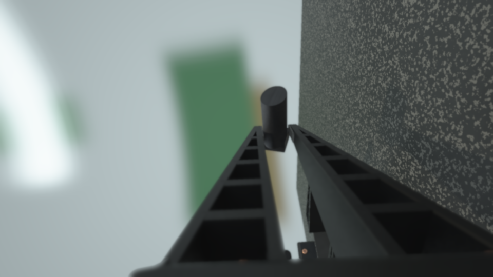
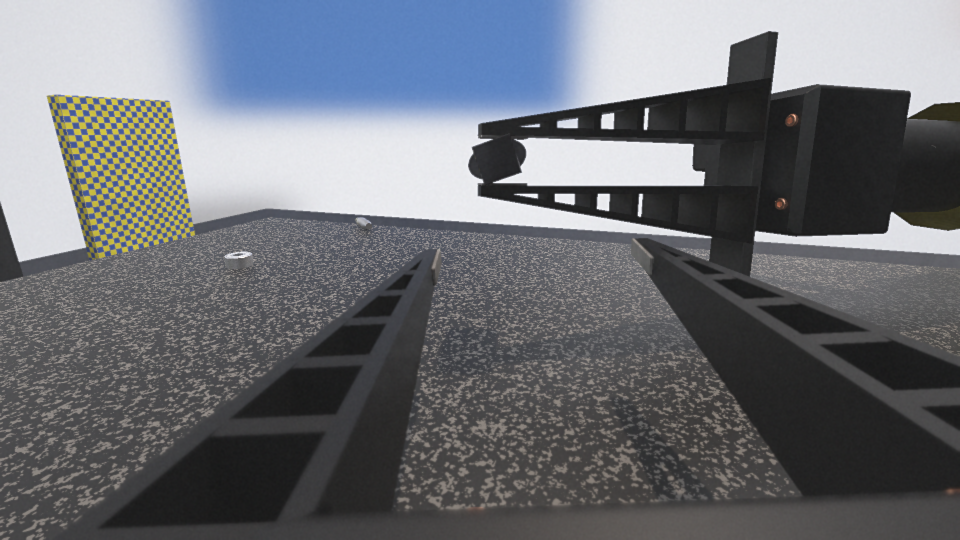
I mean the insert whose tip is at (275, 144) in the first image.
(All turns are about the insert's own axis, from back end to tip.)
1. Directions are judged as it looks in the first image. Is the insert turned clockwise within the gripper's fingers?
Yes
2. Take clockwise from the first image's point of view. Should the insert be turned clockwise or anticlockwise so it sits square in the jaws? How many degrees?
19.1° anticlockwise
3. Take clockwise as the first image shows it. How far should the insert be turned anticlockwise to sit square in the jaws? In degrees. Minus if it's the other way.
19.1
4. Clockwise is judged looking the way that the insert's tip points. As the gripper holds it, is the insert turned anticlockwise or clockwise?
Clockwise
